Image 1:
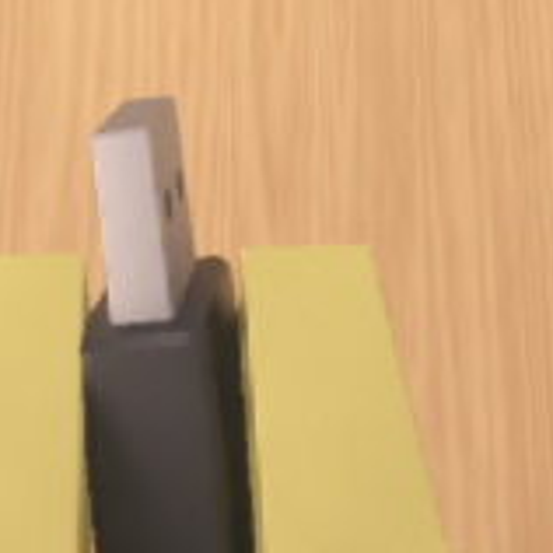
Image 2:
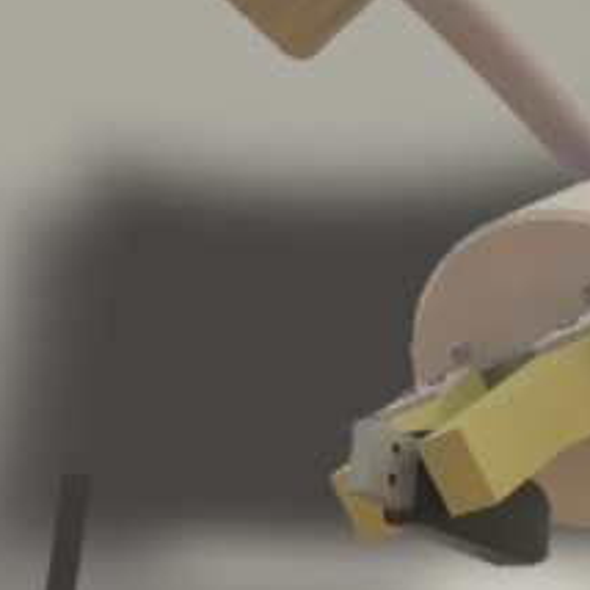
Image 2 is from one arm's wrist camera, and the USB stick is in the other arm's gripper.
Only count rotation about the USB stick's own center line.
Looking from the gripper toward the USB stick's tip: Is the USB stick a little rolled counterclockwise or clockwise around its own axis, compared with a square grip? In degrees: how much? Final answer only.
10° counterclockwise
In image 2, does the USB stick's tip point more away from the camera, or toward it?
Toward
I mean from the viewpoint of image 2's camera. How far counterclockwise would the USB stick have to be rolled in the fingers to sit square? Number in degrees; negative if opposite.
10
